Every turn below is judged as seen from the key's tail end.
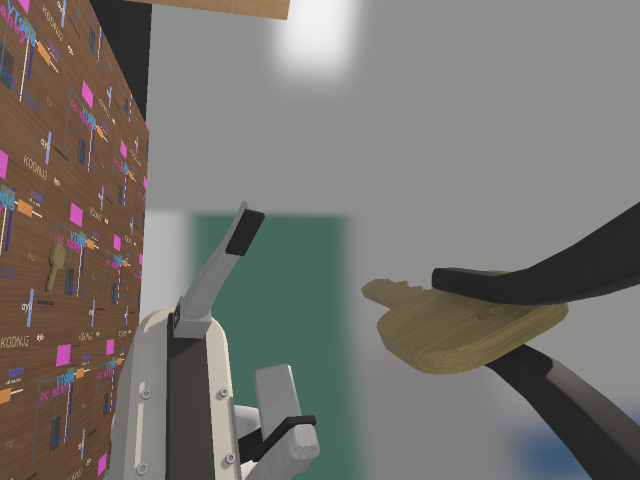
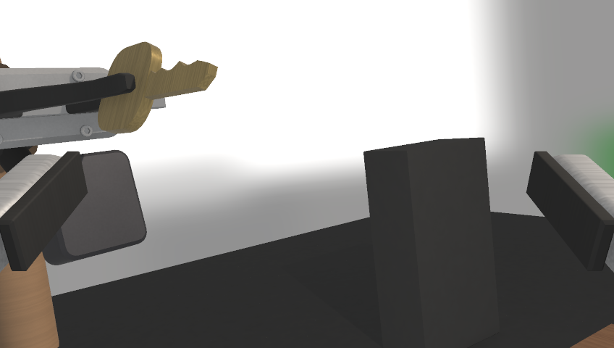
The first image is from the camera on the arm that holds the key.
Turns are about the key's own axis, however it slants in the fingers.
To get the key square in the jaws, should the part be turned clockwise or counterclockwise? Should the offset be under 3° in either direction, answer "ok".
Clockwise
